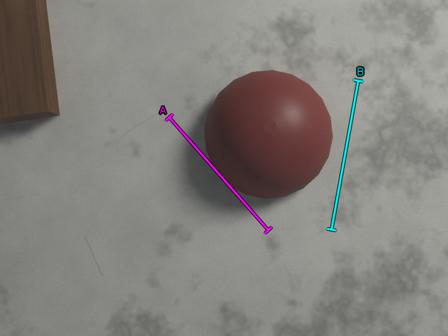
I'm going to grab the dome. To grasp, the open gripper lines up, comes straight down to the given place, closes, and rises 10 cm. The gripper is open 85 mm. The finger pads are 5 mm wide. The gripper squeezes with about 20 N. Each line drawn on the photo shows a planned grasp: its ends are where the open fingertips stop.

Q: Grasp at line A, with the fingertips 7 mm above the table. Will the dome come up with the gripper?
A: No.
